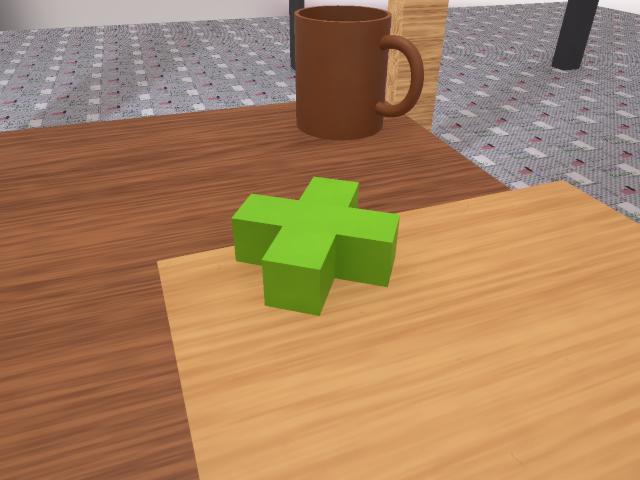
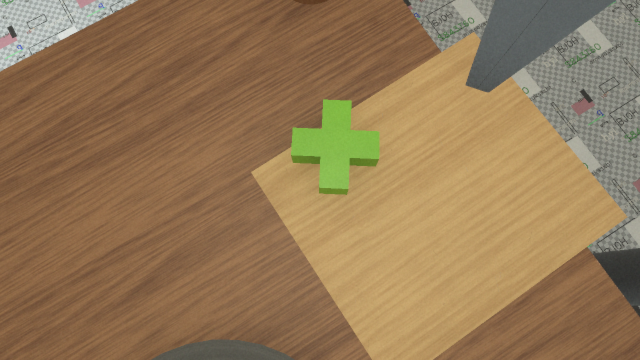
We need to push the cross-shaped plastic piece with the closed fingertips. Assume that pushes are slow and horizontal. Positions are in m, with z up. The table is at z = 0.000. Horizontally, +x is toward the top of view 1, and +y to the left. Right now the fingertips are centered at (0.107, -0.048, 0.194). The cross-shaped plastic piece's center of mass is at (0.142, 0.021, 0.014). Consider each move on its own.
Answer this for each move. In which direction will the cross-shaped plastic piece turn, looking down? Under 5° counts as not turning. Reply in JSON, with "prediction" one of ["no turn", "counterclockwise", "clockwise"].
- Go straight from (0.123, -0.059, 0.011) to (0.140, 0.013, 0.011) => {"prediction": "no turn"}
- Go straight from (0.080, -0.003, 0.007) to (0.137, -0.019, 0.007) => {"prediction": "counterclockwise"}
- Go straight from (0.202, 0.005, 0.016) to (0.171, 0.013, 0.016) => {"prediction": "no turn"}
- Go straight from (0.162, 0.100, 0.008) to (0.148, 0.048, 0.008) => {"prediction": "no turn"}
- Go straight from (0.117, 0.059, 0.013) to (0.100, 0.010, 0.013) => {"prediction": "counterclockwise"}
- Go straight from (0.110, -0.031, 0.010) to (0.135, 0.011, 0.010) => {"prediction": "no turn"}
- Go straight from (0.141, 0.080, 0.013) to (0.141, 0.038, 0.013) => {"prediction": "no turn"}
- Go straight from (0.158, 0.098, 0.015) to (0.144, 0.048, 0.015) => {"prediction": "no turn"}
